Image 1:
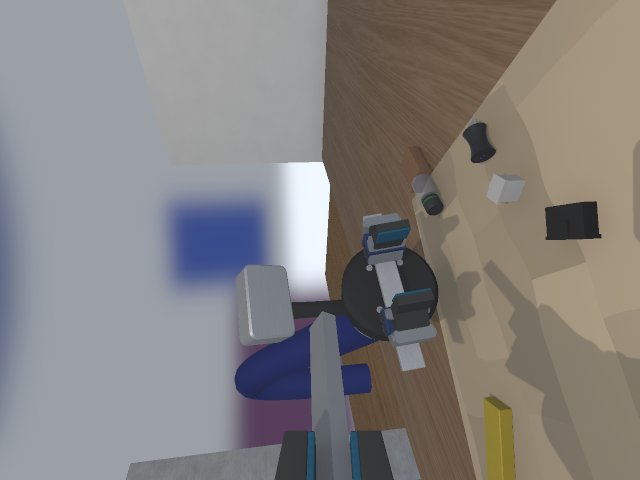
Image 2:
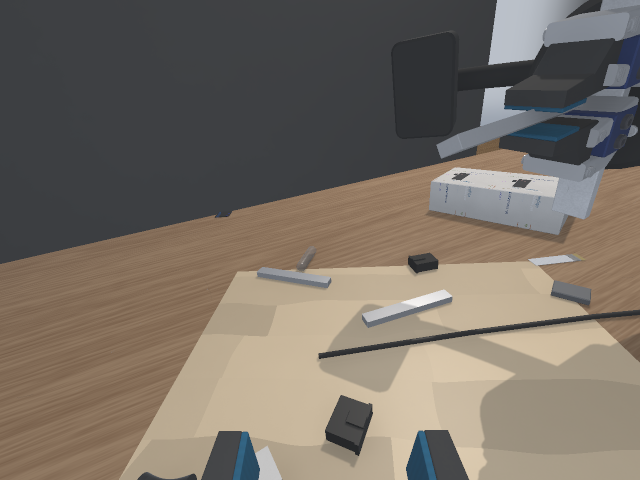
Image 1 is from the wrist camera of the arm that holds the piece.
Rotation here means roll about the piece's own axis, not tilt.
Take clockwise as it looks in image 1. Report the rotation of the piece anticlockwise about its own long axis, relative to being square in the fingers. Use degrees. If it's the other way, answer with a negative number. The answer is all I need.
-29
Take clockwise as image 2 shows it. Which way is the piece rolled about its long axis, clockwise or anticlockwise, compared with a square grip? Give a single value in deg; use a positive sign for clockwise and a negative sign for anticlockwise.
-29
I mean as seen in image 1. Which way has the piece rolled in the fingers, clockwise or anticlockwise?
Clockwise
